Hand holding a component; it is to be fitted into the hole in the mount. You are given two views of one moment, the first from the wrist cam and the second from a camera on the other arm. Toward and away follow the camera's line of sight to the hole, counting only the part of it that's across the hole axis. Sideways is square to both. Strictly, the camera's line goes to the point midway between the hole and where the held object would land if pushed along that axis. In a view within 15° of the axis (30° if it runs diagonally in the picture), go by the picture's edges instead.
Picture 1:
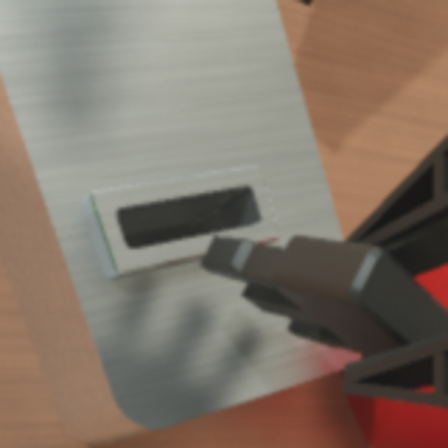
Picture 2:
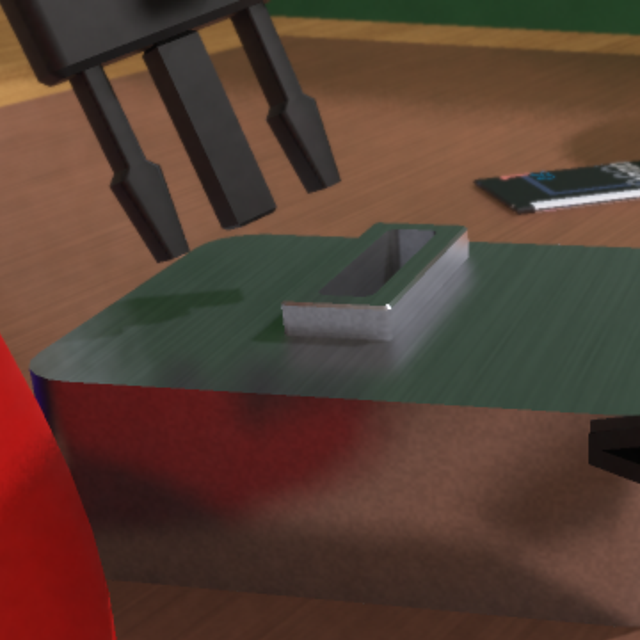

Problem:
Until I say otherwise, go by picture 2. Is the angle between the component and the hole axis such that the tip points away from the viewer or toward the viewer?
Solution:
Toward

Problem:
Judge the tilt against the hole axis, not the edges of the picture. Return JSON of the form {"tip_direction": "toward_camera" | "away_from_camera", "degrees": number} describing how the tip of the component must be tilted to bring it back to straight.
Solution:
{"tip_direction": "away_from_camera", "degrees": 10}

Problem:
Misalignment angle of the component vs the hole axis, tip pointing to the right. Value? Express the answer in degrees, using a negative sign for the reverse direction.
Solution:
19

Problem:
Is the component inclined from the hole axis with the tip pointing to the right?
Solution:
Yes

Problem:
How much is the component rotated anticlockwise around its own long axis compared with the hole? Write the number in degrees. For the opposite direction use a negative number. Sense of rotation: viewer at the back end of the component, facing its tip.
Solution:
-41

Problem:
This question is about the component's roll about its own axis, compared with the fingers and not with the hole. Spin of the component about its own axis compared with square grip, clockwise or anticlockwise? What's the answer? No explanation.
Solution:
Clockwise
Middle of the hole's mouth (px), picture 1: (192, 216)
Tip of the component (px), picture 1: (257, 288)
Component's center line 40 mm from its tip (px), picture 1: (413, 324)
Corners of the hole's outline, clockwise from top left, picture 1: (113, 208), (251, 184), (263, 223), (127, 251)
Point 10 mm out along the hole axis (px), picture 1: (220, 198)
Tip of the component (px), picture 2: (251, 221)
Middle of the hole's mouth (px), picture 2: (381, 260)
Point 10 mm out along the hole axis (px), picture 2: (375, 183)
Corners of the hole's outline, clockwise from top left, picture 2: (314, 294), (389, 228), (439, 230), (371, 297)
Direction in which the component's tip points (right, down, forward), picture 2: [0.37, 0.87, 0.33]
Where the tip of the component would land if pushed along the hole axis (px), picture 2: (256, 266)
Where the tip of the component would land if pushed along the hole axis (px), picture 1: (240, 296)

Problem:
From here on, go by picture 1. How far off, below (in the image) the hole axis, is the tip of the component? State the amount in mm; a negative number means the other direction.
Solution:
16.0
